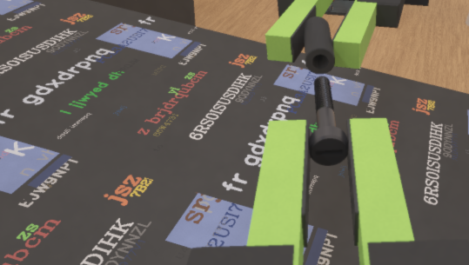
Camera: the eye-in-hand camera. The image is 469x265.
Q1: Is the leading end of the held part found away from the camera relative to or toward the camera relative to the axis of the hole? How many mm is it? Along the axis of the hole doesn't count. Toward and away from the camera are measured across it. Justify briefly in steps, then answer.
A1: Tip at (321, 82), hole at (320, 61)
Gap along the axis ≈ 15.1 mm
Pushed straight in, it lands at (319, 63)
Its miss has a component of 1.3 px away from the camera
Scale that way ≈ 2.3 px/mm
Offset = 1.3 / 2.3 = 0.6 mm
So: away, 0.6 mm
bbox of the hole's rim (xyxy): [312, 54, 328, 68]
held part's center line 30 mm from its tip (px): (327, 132)
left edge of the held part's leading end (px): (313, 83)
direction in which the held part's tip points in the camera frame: [-0.09, -0.58, 0.81]
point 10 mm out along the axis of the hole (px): (321, 74)
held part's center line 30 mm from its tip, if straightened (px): (327, 132)
